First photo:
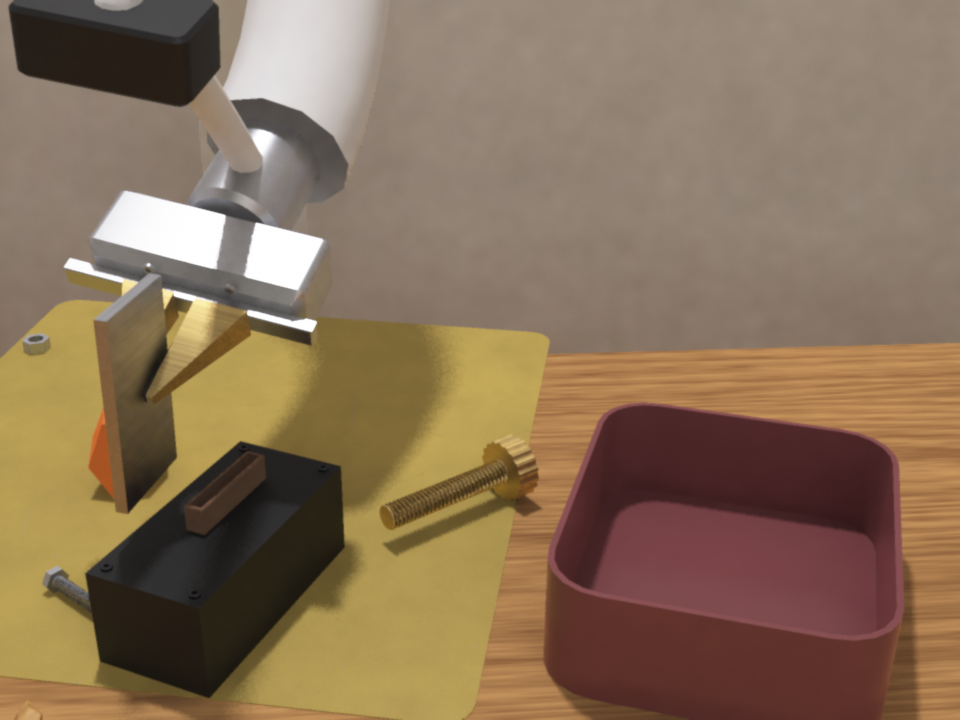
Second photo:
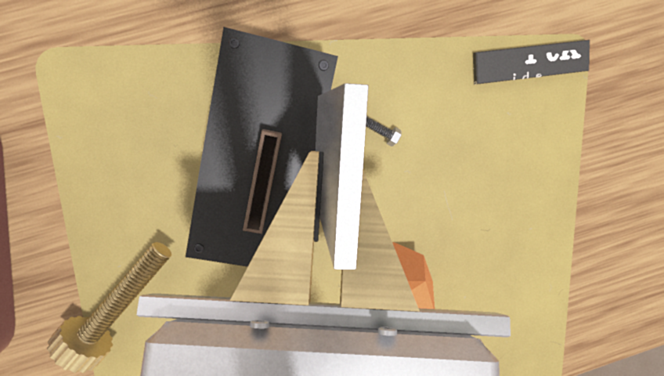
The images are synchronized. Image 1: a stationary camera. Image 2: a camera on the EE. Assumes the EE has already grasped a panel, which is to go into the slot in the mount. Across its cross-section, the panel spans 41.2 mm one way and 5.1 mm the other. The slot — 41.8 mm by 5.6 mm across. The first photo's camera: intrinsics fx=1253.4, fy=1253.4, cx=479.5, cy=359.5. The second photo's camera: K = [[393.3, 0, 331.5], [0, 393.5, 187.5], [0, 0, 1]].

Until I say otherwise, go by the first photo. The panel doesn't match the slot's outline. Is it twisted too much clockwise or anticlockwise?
anticlockwise

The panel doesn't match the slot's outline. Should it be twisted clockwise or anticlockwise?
clockwise

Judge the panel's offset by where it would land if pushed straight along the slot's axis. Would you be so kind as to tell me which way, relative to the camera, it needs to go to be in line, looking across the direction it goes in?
Away from the camera

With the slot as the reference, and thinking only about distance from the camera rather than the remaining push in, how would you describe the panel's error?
Closer to the camera than the target

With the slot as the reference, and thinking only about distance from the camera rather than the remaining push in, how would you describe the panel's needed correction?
Further from the camera

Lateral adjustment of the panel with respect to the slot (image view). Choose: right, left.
Right

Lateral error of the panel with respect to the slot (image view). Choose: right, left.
Left
